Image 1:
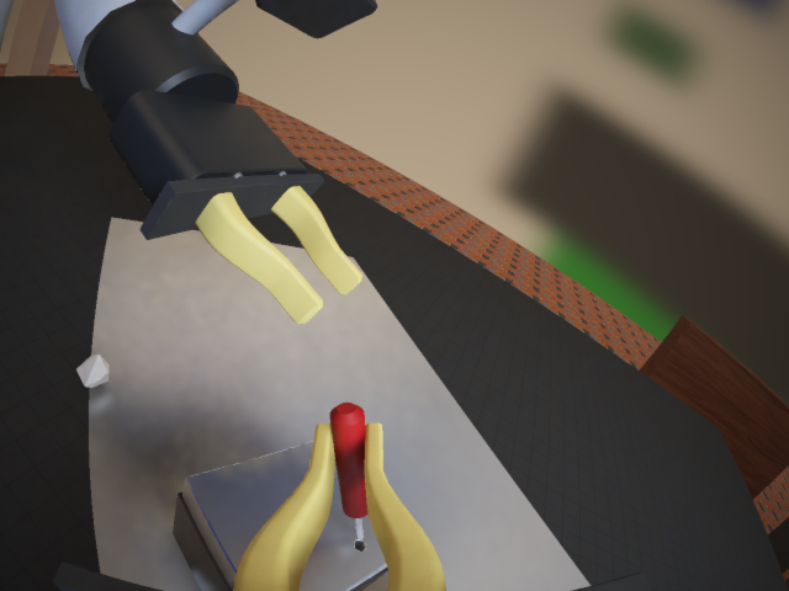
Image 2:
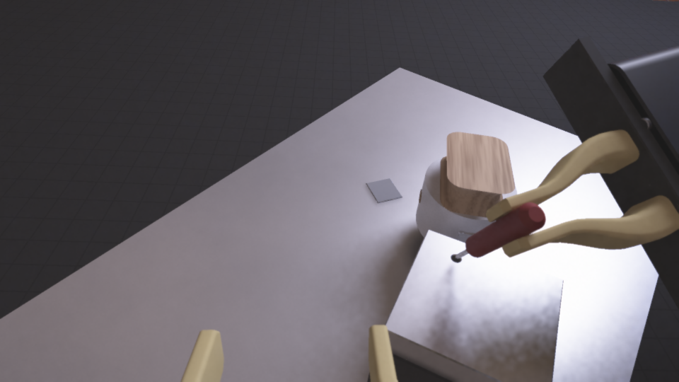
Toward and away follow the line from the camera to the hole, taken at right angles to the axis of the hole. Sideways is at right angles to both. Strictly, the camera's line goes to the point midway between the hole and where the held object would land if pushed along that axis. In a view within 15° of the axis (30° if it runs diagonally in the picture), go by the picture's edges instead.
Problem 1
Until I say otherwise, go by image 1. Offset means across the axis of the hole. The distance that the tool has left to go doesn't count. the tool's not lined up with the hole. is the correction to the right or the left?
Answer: to the right
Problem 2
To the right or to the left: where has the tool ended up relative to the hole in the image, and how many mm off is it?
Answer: To the left, 1 mm
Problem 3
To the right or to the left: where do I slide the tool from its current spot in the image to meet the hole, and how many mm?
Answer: To the right, 1 mm
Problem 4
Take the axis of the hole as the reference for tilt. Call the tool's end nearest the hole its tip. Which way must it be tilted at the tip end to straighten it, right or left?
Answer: left
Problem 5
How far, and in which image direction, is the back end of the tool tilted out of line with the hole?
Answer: 24° to the left
